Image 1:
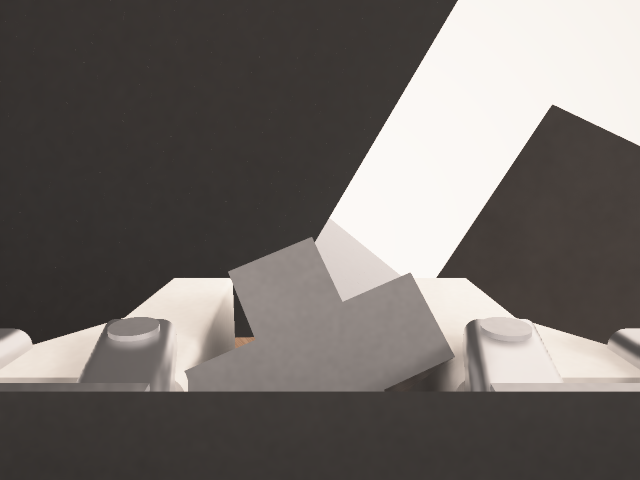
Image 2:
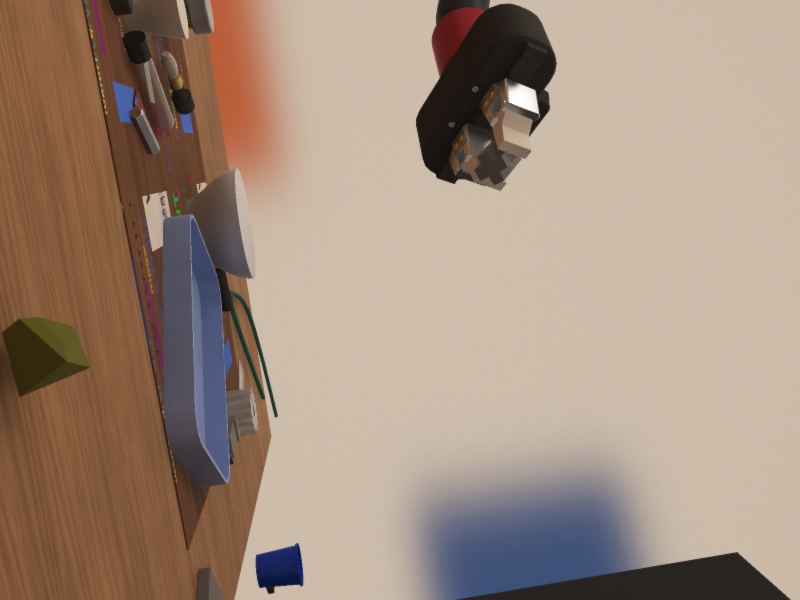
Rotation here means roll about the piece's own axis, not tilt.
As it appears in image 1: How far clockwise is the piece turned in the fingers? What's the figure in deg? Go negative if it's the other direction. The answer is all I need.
-24
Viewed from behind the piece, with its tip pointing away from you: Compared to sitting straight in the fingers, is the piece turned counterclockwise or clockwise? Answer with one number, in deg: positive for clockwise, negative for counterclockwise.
-24
